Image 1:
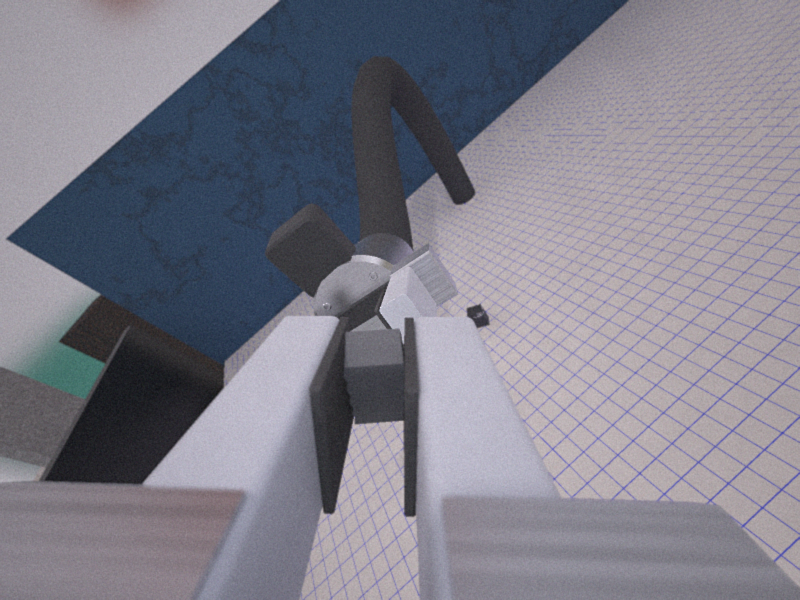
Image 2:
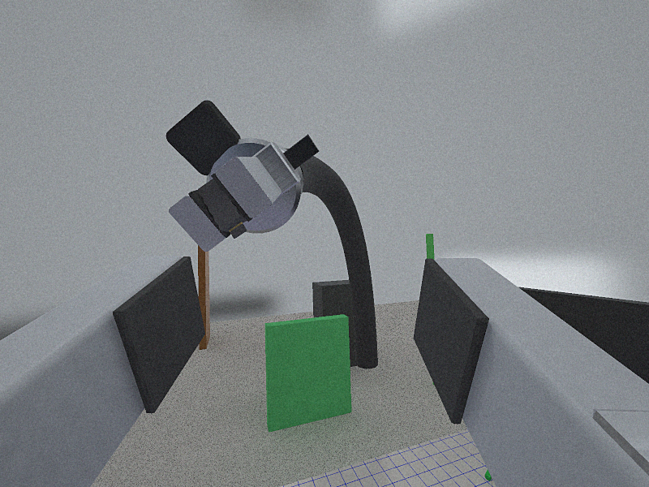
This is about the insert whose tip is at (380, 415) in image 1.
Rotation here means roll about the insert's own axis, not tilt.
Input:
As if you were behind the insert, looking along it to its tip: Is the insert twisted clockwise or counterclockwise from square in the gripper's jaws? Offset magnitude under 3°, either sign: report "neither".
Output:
Counterclockwise
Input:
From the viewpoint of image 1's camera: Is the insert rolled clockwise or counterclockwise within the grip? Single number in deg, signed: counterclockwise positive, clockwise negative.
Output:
6
